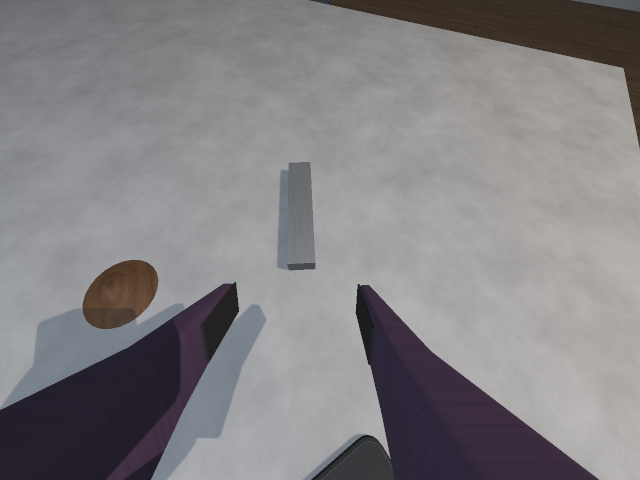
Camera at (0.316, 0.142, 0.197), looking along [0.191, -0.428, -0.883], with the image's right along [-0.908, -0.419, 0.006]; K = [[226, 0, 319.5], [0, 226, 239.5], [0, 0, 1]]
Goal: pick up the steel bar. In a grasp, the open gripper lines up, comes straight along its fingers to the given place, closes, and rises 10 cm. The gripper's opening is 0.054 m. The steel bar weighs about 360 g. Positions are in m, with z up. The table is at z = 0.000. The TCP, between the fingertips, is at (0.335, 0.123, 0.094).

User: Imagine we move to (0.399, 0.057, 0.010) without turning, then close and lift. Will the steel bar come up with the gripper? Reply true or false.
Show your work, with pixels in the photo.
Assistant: Open fingertips: (249, 228) and (305, 229)
Their height above the table: 0.010 m
Way in: a finger hits the steel bar at (304, 240).
Answer: false

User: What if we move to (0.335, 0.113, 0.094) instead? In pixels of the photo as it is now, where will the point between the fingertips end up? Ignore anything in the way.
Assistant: (307, 277)

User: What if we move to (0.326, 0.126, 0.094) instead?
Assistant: (312, 313)

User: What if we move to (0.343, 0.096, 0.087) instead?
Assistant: (308, 248)
